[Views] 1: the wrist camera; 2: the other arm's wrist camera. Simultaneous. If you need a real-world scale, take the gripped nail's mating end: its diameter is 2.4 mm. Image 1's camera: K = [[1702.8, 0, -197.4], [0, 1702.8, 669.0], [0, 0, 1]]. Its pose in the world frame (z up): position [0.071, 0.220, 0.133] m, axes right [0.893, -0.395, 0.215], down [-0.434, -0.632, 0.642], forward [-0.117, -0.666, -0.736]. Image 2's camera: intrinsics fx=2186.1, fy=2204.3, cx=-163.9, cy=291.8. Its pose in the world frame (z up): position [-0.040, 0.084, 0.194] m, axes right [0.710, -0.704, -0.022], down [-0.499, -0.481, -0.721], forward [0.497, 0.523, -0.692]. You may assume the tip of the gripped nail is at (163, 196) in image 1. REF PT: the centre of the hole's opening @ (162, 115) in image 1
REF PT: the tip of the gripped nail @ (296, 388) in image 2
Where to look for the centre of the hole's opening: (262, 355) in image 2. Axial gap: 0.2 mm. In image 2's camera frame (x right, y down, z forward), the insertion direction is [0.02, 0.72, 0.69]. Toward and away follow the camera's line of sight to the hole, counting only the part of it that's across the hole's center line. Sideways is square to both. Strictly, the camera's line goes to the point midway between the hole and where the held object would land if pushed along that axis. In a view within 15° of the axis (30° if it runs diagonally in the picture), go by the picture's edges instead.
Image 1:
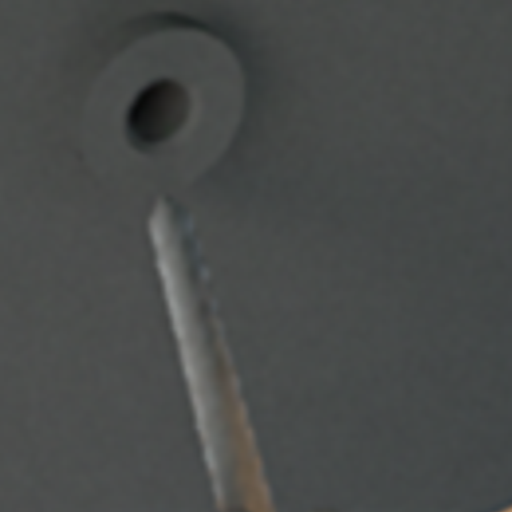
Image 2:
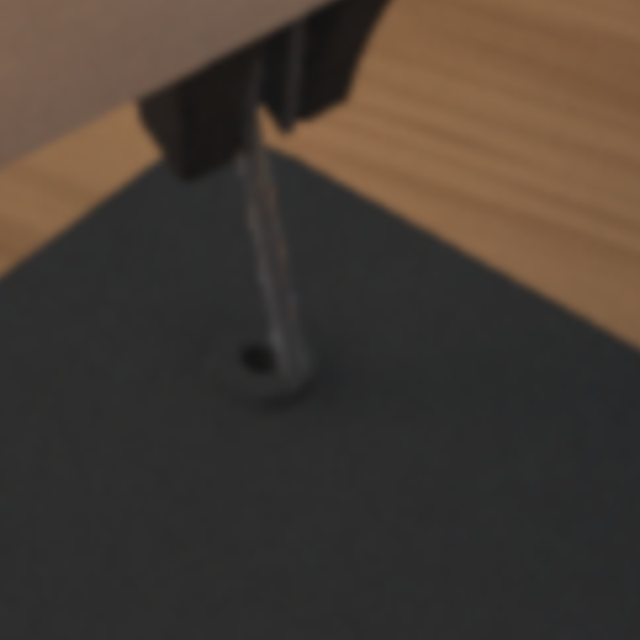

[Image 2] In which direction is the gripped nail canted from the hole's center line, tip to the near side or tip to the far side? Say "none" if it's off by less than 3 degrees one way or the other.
Far side
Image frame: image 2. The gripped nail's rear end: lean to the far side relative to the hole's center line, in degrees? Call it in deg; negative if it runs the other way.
-8
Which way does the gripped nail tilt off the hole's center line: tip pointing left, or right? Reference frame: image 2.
Right
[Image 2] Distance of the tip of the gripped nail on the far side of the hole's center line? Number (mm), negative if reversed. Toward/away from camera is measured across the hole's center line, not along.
-3.8
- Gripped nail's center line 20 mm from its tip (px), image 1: (206, 359)
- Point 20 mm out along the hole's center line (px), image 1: (305, 269)
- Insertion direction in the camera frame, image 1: [-0.21, -0.64, 0.74]
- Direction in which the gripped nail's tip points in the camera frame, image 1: [0.05, -0.65, 0.76]
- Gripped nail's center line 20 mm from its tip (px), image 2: (271, 252)
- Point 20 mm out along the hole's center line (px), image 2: (287, 200)
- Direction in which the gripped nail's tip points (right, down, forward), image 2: [0.27, 0.64, 0.72]
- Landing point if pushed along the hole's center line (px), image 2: (296, 389)
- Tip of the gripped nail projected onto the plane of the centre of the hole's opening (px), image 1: (162, 195)
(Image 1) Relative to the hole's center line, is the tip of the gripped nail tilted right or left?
Right
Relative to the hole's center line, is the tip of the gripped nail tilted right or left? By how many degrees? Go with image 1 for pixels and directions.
10 degrees right
